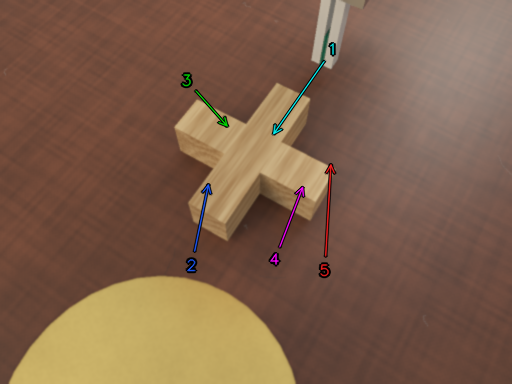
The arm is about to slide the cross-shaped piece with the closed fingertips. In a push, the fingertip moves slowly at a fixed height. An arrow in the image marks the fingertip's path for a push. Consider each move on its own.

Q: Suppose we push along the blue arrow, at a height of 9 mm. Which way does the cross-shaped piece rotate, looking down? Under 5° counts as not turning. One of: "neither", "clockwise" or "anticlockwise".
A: clockwise

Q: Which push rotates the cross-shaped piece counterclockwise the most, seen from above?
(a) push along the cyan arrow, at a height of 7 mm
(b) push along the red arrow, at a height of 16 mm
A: (b)
